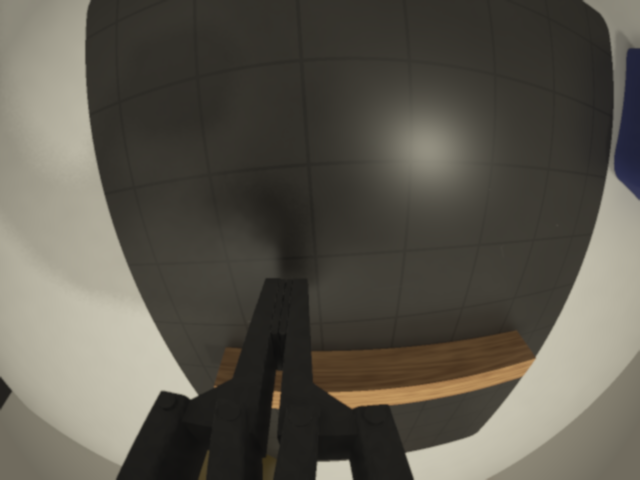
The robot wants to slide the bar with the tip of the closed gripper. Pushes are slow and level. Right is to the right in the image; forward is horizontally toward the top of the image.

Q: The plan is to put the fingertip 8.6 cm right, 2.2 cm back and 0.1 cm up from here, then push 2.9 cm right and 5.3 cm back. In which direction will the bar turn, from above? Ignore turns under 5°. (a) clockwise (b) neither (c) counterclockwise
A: a
